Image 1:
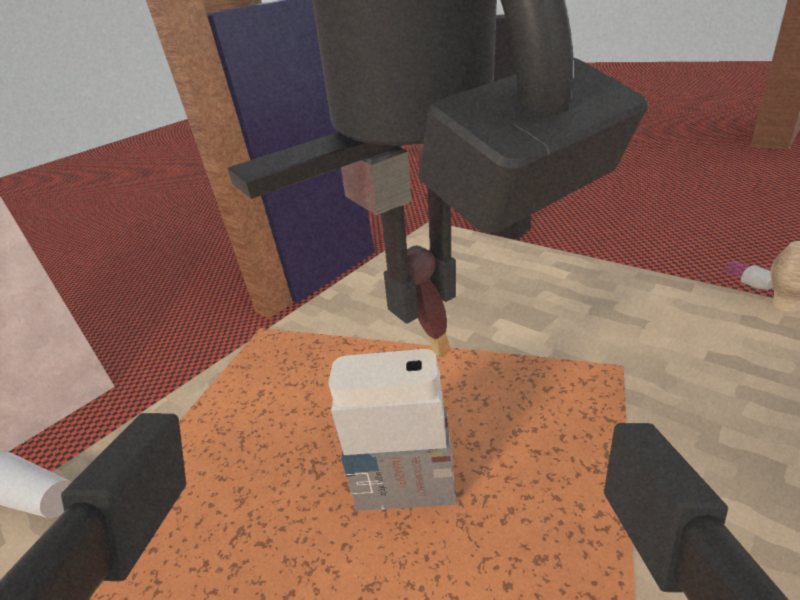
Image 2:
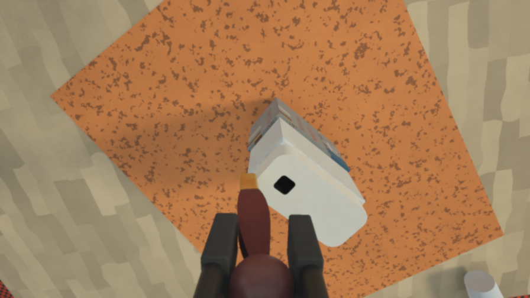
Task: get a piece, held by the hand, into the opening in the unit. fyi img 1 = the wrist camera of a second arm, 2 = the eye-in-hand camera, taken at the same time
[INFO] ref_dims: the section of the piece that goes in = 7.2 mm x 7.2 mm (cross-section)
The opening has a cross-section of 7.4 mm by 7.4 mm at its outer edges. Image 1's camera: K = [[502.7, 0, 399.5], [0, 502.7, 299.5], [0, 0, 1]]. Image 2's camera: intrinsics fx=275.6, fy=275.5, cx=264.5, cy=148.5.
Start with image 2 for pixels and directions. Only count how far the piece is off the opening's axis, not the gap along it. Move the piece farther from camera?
Yes
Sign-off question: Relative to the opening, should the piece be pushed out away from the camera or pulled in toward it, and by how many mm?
Out away from the camera, 3 mm
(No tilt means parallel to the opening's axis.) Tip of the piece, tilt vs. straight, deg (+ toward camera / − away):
2°
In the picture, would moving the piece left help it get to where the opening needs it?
No
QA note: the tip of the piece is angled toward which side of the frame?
Left
